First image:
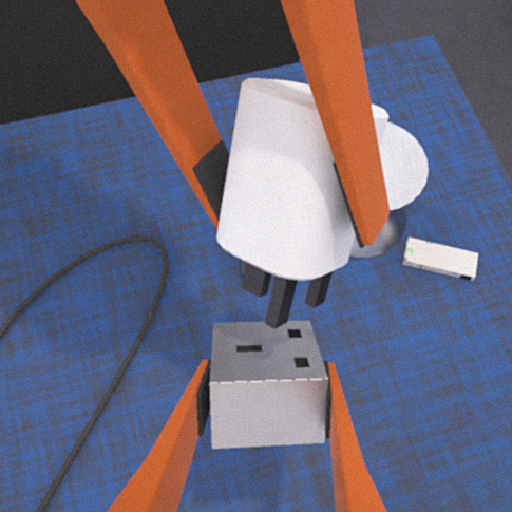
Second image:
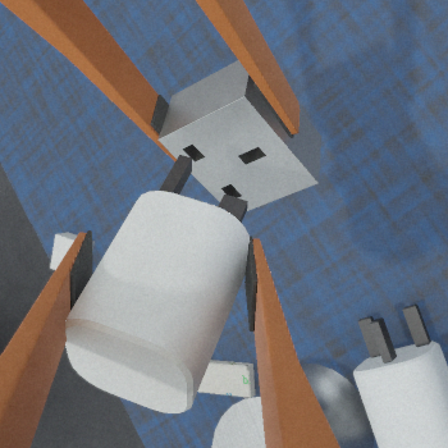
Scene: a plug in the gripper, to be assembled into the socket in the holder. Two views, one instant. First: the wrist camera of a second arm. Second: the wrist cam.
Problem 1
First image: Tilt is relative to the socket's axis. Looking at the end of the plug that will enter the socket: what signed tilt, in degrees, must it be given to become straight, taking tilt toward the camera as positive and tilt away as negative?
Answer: 5°

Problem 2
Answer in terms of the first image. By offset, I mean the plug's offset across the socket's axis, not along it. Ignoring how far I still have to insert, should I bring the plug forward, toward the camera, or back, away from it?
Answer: I should bring it back.

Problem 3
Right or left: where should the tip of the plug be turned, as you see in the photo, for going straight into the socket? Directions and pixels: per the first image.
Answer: right

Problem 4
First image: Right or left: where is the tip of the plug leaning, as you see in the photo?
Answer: left

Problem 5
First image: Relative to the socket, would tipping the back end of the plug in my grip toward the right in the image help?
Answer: No

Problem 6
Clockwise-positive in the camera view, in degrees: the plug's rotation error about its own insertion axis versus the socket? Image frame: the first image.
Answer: 40°

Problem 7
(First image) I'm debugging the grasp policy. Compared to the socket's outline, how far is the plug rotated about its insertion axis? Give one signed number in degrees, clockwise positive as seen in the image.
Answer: 40°

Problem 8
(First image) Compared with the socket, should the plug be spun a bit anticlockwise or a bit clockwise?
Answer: anticlockwise
